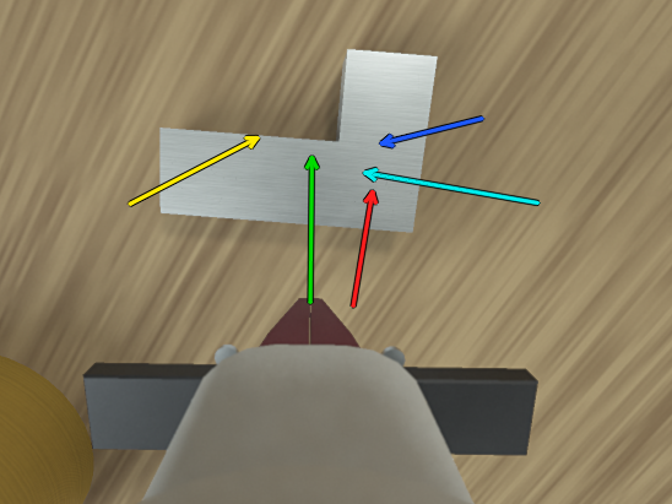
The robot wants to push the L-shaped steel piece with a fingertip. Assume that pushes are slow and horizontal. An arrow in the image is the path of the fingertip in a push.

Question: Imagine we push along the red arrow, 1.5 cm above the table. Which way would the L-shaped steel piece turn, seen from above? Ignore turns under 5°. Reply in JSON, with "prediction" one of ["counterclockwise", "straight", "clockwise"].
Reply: {"prediction": "counterclockwise"}
